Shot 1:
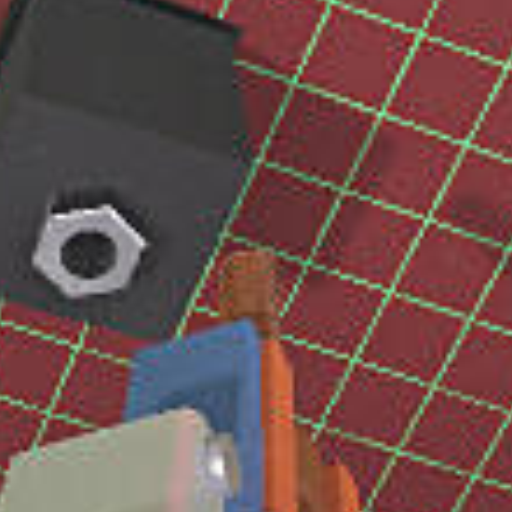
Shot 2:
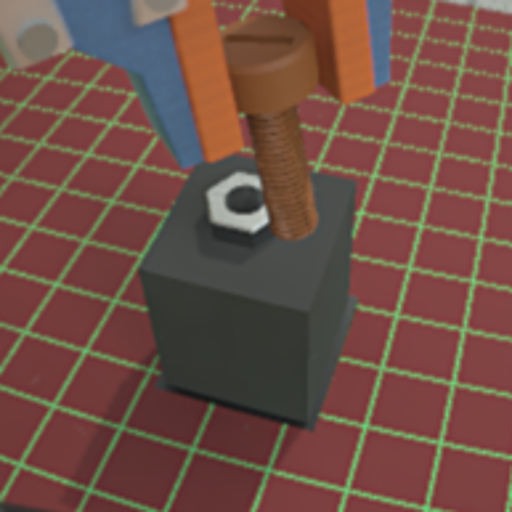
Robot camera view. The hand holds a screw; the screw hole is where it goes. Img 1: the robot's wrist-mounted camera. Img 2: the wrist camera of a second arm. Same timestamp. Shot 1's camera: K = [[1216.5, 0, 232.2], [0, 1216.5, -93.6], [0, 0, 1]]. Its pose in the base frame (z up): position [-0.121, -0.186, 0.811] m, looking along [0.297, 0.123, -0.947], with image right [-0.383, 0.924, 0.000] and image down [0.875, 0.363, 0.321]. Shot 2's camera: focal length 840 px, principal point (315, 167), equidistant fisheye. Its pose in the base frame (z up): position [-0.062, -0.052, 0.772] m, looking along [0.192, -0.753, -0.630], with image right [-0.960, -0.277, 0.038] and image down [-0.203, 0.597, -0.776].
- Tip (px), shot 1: (249, 271)
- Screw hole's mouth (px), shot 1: (88, 254)
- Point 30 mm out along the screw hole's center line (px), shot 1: (82, 412)
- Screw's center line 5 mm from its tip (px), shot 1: (249, 300)
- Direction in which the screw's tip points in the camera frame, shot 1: [0.01, -0.47, 0.88]
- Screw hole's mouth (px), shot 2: (244, 199)
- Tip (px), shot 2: (293, 224)
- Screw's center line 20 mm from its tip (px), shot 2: (274, 126)
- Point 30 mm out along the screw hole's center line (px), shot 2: (236, 76)
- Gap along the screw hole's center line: 16 mm
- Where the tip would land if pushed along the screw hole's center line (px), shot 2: (294, 283)
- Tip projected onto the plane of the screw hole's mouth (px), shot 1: (238, 201)
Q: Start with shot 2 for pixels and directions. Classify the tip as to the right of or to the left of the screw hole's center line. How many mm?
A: 8 mm right
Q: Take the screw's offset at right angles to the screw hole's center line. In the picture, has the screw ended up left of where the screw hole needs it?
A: No
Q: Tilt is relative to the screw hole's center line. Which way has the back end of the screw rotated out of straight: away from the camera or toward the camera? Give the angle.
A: Away from the camera, 5.4°
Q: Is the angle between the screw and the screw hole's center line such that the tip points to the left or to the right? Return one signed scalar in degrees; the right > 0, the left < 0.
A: 7.5
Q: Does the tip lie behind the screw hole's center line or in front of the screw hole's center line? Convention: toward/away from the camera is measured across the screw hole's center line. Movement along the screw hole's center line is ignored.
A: In front
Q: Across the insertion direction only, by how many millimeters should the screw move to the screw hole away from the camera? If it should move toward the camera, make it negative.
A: +21 mm
